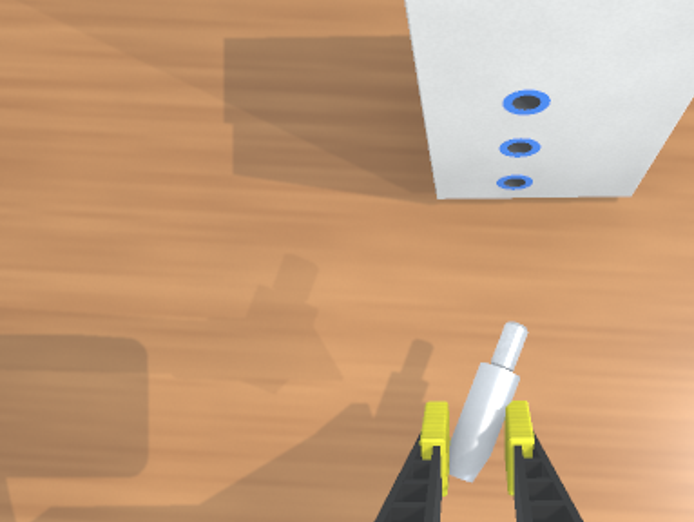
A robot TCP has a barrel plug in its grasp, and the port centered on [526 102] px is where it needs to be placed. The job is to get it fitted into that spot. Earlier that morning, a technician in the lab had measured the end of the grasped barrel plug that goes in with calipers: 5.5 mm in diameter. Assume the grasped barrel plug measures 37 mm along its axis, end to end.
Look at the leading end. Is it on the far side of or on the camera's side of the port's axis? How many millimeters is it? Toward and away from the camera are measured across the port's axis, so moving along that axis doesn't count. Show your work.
Leading end at (518, 324), port at (526, 102)
Gap along the axis ≈ 42.6 mm
Pushed straight in, it lands at (515, 137)
Its miss has a component of 34.5 px away from the camera
Scale that way ≈ 2.3 px/mm
Offset = 34.5 / 2.3 = 15.0 mm
Answer: Far side, 15.0 mm
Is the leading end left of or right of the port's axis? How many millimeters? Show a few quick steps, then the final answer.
Leading end at (518, 324), port at (526, 102)
Gap along the axis ≈ 42.6 mm
Pushed straight in, it lands at (515, 137)
Its miss has a component of 11.4 px left
Scale that way ≈ 4.66 px/mm
Offset = 11.4 / 4.66 = 2.4 mm
Answer: Left, 2.4 mm
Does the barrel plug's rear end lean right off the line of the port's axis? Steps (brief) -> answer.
Leading end at (518, 324)
30 mm back along its center line: (470, 448)
If it were straight, that would be at (519, 457)
The difference has a component of 49.4 px left
At about 4.44 px/mm, that's 49.4 / 4.44 = 11.1 mm
Its rear end leans asin(11.1 / 30) = 22° that way, so its leading end points right
Answer: No
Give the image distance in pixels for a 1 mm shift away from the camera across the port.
2.6
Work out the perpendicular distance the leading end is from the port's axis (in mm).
15.2 mm
